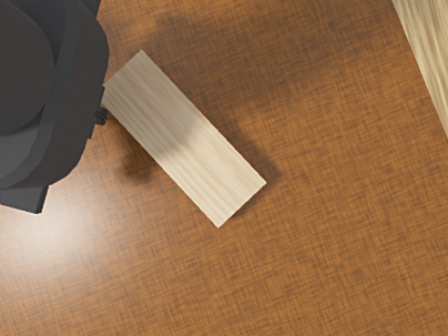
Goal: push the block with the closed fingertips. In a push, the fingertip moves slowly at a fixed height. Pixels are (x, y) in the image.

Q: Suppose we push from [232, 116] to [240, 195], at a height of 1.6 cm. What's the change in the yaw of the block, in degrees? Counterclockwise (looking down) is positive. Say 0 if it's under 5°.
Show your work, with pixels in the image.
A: In the image, it goes mostly down.
The center of mass is at [182, 140].
The push's line passes right of the center of mass.
Pushing down, right of the center of mass, turns it clockwise.
Answer: -19
